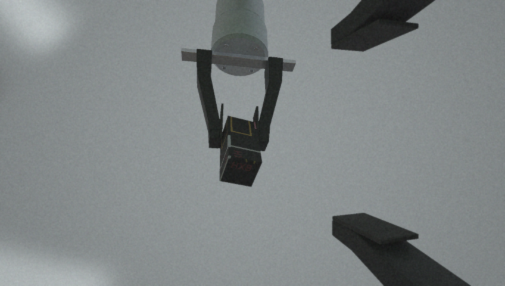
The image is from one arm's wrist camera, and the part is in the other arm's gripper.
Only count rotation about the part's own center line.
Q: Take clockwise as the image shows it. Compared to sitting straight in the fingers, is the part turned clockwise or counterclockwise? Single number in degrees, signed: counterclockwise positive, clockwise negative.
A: -11
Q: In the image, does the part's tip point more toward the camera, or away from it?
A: Toward
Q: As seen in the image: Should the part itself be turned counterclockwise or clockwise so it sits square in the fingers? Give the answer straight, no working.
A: Counterclockwise
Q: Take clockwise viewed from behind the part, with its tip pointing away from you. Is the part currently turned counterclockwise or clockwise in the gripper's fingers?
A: Counterclockwise
